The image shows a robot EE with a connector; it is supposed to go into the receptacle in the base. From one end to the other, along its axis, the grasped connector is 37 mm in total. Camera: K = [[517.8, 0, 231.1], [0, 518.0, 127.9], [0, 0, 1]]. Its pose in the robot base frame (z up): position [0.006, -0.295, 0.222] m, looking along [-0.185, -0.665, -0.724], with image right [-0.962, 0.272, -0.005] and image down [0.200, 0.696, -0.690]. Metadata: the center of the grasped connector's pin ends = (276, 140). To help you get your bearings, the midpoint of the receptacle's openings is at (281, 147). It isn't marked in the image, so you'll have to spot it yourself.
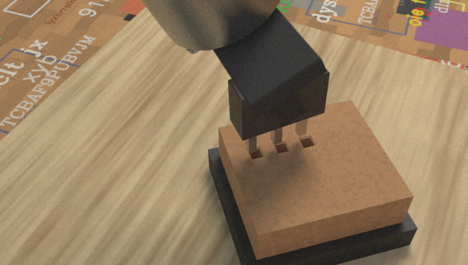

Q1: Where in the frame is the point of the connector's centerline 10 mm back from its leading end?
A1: (276, 125)

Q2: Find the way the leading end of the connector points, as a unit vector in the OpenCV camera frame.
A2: [0.03, 0.68, 0.73]

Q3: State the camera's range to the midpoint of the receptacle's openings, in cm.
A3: 23.0 cm

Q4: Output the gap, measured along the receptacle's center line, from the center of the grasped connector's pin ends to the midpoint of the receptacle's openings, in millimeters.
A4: 5

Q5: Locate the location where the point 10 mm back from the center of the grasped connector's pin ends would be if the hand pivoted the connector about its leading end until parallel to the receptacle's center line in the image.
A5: (277, 124)

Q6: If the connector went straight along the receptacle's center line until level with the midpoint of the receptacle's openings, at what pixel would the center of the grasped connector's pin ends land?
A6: (275, 148)

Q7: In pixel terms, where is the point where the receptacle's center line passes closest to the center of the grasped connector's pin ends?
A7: (282, 139)

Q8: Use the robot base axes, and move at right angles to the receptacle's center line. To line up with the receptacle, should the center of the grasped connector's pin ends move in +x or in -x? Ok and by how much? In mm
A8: 3 mm -x

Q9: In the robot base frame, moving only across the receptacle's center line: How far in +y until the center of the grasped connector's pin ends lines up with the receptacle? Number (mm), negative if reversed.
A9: 0

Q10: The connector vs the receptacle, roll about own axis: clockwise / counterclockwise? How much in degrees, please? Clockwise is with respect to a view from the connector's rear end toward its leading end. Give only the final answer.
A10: 7 deg counterclockwise

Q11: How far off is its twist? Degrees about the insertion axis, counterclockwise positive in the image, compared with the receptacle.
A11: +7

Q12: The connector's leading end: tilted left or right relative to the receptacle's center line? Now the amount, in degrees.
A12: 2 deg right

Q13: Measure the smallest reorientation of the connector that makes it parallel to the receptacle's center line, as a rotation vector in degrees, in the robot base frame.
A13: [0, -2, 0]

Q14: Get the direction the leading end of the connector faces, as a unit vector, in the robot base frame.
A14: [-0.03, 0.00, -1.00]

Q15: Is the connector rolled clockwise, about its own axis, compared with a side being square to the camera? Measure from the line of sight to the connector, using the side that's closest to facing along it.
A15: No
